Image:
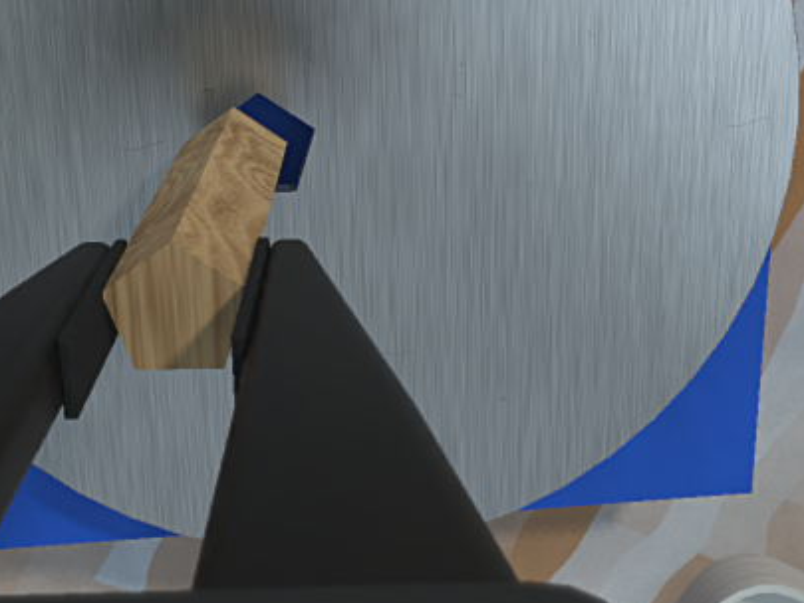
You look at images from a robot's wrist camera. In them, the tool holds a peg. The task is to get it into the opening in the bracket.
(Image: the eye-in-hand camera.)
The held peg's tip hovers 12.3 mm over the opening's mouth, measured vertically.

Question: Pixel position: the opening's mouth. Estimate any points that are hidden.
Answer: [260, 148]
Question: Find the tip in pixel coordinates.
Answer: [235, 159]
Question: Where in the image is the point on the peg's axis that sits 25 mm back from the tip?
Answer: [218, 204]
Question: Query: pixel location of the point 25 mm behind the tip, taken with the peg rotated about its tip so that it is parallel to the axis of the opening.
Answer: [231, 203]
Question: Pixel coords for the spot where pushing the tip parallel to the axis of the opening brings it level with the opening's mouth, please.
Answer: [237, 141]
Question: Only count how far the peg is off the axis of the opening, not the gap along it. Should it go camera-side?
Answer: No.
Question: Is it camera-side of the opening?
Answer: Yes.
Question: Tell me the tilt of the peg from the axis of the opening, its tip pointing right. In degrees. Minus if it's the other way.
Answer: 5
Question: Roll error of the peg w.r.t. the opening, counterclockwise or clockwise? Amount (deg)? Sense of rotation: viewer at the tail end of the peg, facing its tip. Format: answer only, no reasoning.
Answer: 0°
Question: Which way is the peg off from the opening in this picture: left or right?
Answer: left
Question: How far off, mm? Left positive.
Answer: 4.4 mm
